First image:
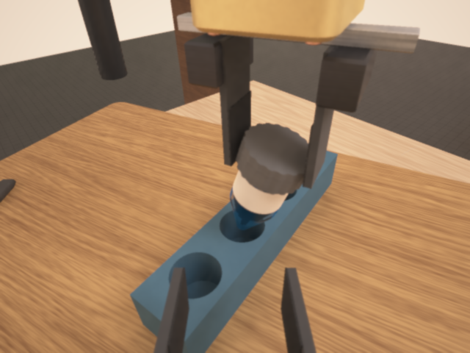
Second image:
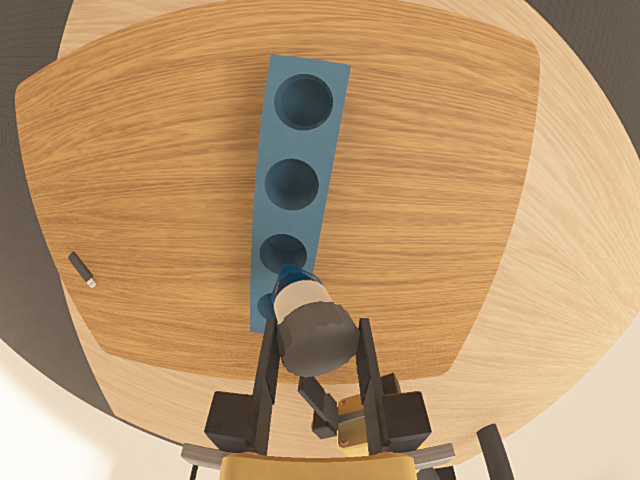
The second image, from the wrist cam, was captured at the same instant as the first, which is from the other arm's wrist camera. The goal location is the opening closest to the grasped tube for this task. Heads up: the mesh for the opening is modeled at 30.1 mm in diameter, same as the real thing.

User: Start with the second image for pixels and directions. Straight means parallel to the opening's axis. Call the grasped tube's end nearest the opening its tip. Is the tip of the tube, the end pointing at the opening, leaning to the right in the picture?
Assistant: No
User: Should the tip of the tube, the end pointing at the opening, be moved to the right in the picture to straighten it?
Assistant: Yes
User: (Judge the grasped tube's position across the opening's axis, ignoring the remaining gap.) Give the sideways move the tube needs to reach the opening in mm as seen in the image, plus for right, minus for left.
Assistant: -3.8 mm
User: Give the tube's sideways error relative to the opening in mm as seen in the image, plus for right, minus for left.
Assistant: +3.8 mm
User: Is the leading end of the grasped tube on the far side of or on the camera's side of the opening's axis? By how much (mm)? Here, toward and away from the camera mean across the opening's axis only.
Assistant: far side, 4.7 mm
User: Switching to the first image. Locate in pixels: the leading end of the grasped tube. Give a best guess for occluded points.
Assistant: [242, 225]
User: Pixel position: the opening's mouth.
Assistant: [242, 224]
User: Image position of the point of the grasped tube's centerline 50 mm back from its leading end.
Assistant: [267, 171]
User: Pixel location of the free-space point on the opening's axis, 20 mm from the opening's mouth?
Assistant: [241, 202]
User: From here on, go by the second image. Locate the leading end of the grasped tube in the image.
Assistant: [286, 268]
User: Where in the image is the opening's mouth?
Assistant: [283, 255]
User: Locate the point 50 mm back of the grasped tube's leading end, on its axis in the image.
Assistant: [311, 325]
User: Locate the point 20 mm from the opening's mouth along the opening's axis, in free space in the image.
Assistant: [279, 274]
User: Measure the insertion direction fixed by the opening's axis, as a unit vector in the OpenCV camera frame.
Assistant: [0.00, -0.47, 0.88]
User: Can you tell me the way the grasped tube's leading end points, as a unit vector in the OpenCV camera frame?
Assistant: [-0.32, -0.45, 0.83]
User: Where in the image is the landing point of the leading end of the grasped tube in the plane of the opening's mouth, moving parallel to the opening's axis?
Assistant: [287, 262]
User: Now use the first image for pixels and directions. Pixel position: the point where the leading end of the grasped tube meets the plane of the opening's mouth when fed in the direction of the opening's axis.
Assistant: [242, 231]
